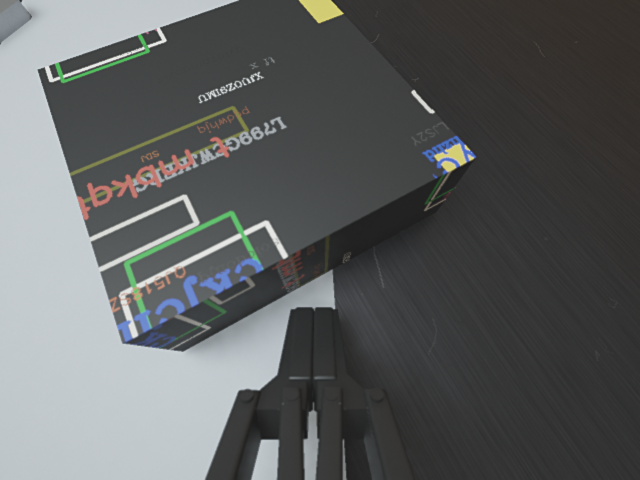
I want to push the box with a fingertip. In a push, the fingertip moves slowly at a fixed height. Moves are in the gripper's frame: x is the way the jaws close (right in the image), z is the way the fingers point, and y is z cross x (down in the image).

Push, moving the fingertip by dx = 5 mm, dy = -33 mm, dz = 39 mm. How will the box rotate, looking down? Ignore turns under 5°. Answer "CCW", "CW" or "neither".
CCW
